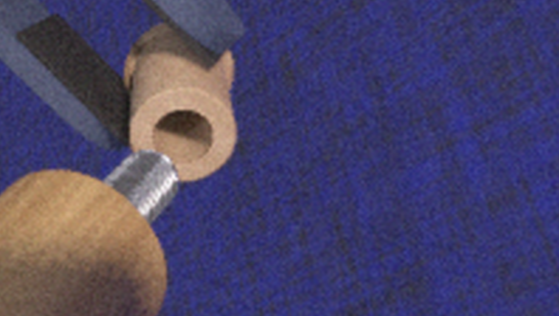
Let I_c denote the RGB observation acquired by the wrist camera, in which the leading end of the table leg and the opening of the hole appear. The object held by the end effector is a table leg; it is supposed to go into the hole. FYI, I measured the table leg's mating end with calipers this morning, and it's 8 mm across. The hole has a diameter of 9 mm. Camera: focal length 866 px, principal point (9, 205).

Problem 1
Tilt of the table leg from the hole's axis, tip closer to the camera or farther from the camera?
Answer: Farther
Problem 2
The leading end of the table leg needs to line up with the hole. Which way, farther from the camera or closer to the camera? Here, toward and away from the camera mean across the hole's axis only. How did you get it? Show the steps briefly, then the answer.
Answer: Tip at (151, 175), hole at (182, 137)
Gap along the axis ≈ 16.3 mm
Pushed straight in, it lands at (151, 123)
Its miss has a component of 15.5 px closer to the camera
Scale that way ≈ 6.16 px/mm
Offset = 15.5 / 6.16 = 2.5 mm
So: Farther
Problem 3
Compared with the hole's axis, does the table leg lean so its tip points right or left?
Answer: Right
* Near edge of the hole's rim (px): (181, 109)
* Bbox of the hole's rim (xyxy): [151, 109, 213, 164]
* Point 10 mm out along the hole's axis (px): (184, 168)
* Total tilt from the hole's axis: 22 degrees
